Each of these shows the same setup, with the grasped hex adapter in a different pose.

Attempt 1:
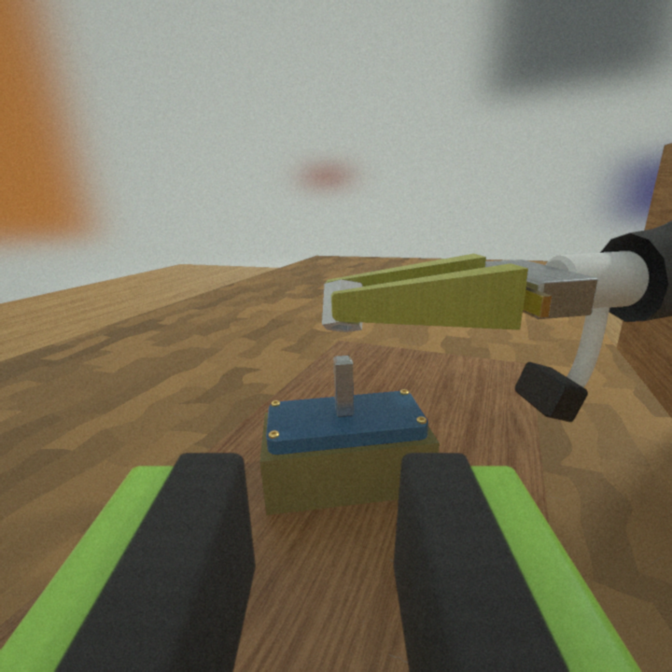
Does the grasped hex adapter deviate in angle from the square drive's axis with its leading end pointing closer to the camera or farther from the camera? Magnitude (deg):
32° closer
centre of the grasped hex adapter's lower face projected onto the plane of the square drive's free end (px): [343, 359]

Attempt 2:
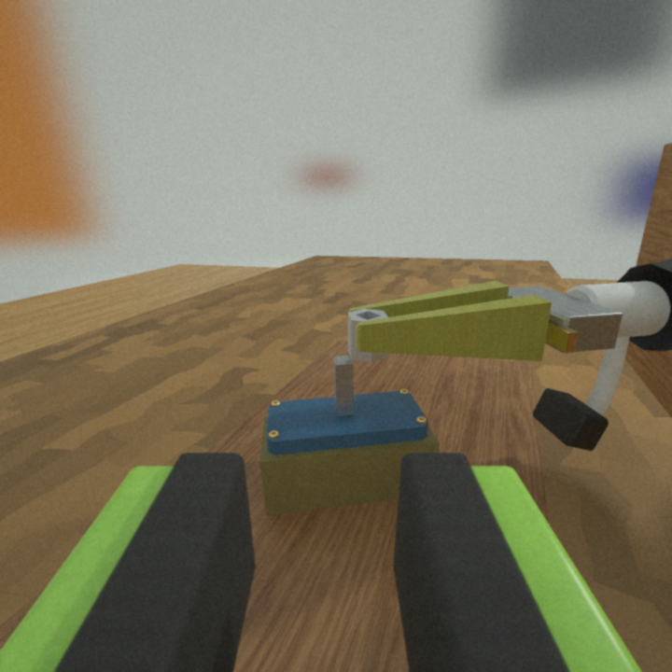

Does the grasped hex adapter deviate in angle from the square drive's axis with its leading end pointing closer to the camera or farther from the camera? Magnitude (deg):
3° farther
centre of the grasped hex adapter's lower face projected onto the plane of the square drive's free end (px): [366, 356]

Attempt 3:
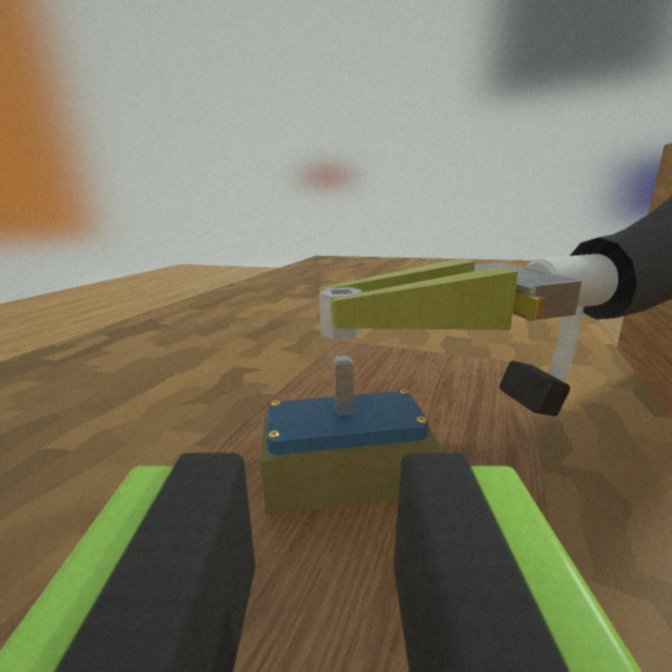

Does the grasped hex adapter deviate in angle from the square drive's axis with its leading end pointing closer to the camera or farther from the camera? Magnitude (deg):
0°
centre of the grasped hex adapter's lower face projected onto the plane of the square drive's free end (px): [342, 358]

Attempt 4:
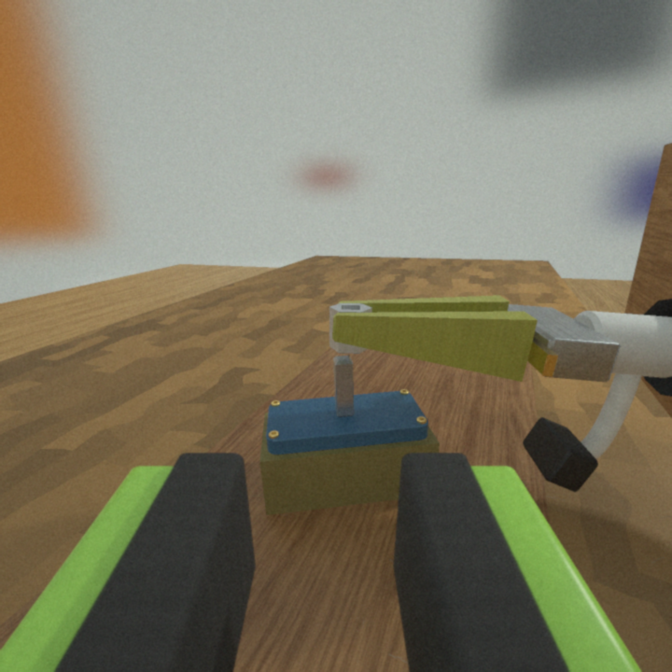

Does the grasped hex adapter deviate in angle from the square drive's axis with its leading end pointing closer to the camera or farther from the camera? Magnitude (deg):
2° closer
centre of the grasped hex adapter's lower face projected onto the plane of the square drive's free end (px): [350, 355]
